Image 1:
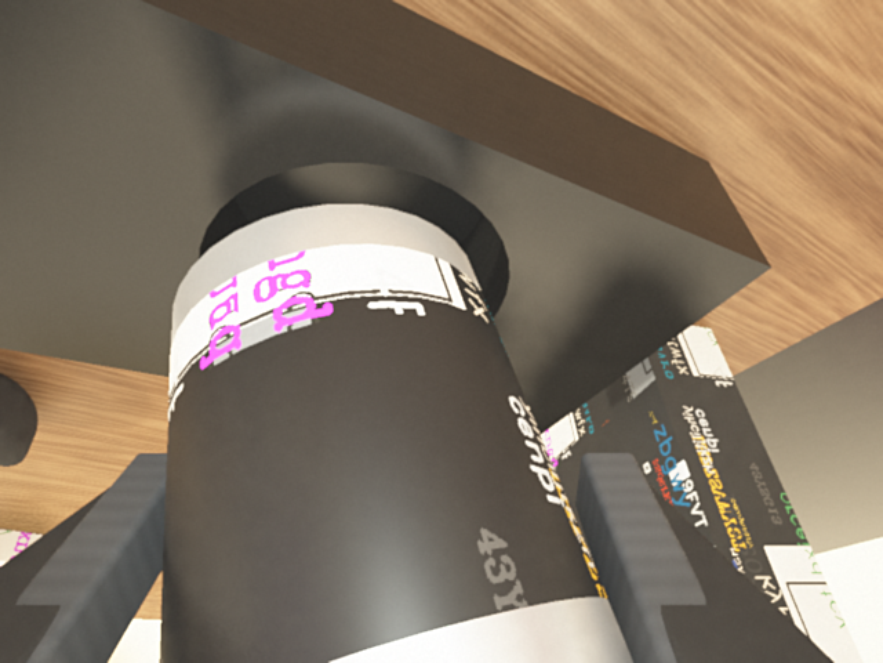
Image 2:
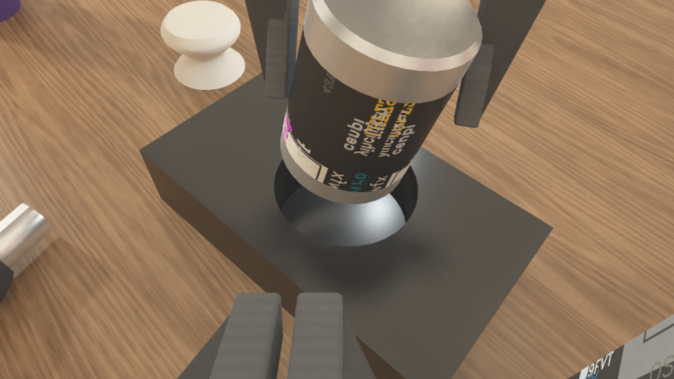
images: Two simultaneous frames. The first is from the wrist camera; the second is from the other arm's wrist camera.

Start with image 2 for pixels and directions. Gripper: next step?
Swing the gripped item's tail end 11° to the left and 2° away from the viewer, pivoting on its leading end. Move the gripped item 6.5 mm toward the viewer. Then slide it straight in.
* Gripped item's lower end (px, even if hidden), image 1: [333, 312]
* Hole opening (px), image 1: [360, 290]
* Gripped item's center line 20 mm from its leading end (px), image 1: [353, 418]
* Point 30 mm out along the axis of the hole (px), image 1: [355, 441]
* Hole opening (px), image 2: [346, 183]
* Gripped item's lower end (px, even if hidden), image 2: [342, 153]
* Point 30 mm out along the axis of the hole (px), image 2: [351, 127]
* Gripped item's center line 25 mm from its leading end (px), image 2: [360, 106]
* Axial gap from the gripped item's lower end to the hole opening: 9.7 mm
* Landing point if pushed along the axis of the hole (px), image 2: [341, 169]
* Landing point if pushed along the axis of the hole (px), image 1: [336, 268]
